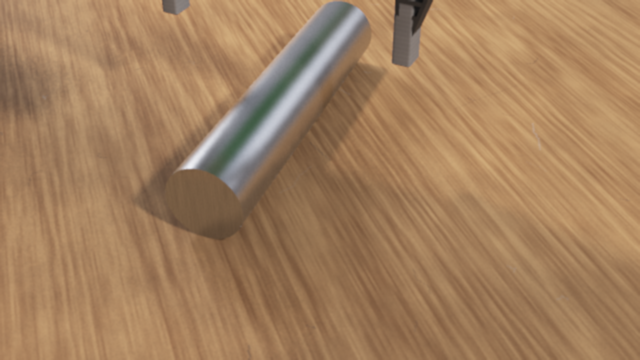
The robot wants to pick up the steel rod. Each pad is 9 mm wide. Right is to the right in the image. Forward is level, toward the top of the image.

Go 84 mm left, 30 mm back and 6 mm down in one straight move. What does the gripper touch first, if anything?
Nothing
